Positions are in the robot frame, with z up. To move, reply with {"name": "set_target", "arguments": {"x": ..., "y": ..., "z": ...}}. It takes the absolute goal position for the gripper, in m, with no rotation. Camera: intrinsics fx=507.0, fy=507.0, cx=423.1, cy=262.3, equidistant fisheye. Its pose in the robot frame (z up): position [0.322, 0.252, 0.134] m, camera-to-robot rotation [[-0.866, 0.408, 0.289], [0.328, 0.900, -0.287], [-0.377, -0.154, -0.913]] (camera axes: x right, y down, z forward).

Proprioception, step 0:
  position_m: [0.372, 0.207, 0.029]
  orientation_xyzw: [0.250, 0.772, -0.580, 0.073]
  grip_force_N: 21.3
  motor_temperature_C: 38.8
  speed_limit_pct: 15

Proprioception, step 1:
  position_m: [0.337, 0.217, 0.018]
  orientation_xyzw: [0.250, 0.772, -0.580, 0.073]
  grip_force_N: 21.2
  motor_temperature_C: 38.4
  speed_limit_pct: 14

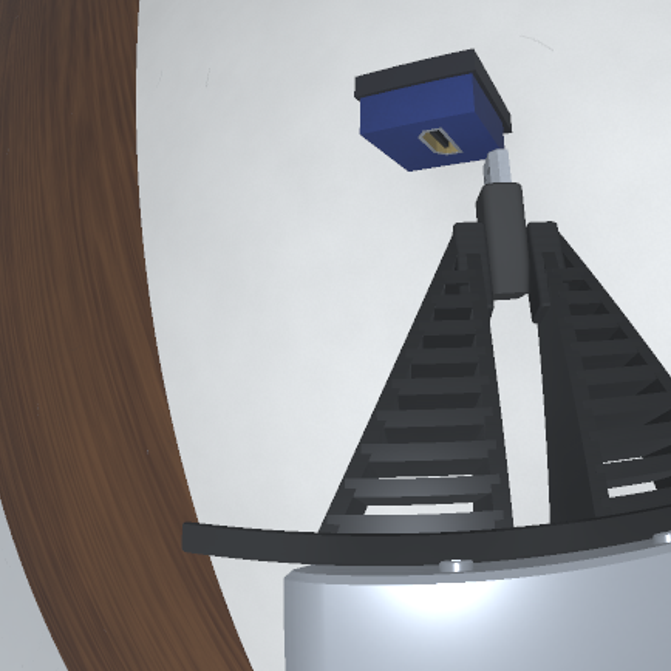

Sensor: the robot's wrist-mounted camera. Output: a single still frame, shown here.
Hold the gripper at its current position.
{"name": "set_target", "arguments": {"x": 0.337, "y": 0.217, "z": 0.018}}
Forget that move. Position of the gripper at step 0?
[0.372, 0.207, 0.029]
